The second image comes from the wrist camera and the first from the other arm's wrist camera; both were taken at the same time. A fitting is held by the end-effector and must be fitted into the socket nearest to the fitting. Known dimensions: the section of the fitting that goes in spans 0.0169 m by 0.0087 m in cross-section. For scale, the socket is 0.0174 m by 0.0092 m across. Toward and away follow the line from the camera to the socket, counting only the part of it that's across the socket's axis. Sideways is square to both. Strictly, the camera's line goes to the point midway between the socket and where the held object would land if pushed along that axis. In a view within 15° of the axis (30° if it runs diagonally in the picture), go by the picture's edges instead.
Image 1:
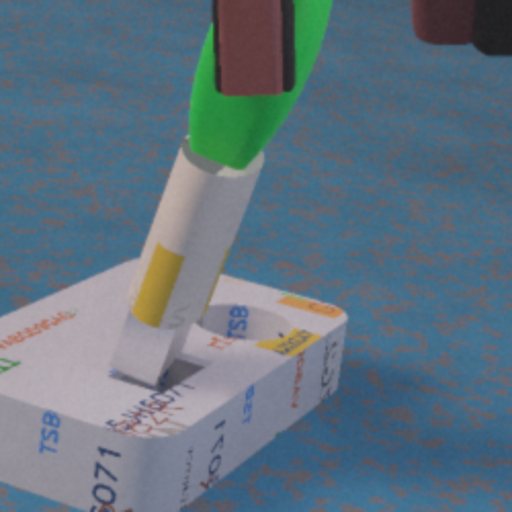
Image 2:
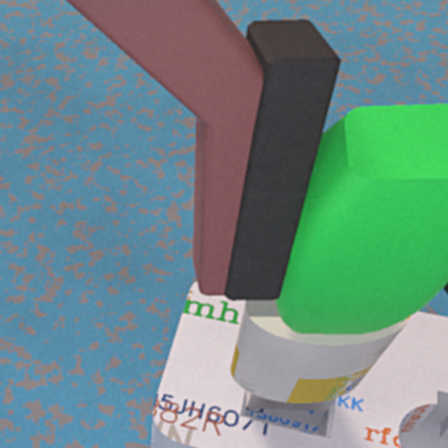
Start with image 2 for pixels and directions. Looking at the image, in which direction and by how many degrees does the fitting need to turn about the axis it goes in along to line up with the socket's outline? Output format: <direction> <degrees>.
clockwise 13

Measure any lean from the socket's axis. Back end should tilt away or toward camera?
away

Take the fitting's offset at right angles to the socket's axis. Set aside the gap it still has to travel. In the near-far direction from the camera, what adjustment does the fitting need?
Move it nearer the camera.

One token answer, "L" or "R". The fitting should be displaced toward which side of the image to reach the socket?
R

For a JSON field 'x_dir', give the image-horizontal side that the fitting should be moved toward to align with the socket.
right

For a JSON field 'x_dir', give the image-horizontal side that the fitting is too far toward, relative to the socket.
left

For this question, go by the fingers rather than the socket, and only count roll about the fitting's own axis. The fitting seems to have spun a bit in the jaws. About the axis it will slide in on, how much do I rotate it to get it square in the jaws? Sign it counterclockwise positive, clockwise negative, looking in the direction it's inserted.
5°

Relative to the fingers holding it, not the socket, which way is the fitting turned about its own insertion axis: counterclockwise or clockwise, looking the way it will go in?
Clockwise

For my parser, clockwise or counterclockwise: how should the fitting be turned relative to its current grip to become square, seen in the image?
counterclockwise
